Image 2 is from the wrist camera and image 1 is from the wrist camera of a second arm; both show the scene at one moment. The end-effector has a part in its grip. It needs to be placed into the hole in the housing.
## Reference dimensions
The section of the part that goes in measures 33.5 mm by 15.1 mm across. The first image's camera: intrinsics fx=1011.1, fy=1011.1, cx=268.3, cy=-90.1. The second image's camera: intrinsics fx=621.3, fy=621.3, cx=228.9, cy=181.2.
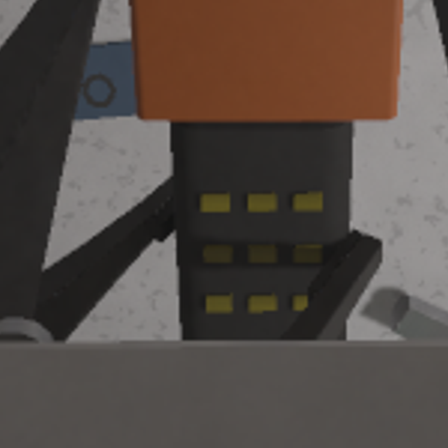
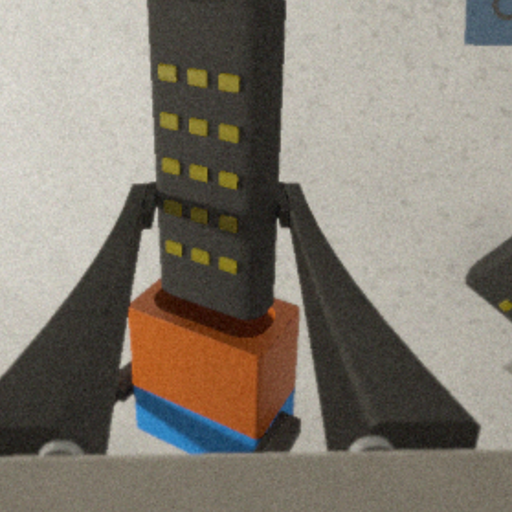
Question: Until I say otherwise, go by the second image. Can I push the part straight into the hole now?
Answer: Yes. It's lined up and straight, so guide it straight in.

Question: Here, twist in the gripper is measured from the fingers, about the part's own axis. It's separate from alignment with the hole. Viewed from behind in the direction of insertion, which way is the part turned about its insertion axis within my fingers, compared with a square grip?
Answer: Clockwise

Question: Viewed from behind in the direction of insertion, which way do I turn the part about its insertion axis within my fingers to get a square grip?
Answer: Anticlockwise

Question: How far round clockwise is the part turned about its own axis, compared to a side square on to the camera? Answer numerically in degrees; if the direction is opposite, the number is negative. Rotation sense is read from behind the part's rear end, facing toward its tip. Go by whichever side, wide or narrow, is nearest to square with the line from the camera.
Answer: 31
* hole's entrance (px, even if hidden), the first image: [266, 79]
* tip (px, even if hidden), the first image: [261, 98]
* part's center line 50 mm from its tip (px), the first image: [263, 307]
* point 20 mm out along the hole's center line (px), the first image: [267, 170]
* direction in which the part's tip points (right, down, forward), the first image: [0.00, -0.92, -0.40]
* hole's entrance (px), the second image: [213, 306]
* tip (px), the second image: [216, 295]
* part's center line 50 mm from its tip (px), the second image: [215, 129]
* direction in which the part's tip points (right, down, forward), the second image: [0.00, 0.91, 0.42]
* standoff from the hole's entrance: 4.0 mm
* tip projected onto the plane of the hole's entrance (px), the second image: [216, 306]
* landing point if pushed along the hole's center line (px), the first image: [261, 79]

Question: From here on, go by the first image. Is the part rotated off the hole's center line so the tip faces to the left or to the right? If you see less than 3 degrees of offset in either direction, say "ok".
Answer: ok

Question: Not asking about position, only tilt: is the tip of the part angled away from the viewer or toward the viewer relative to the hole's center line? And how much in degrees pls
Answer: 0 degrees

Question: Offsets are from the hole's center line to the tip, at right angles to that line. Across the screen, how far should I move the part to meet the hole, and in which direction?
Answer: 1.0 mm to the right
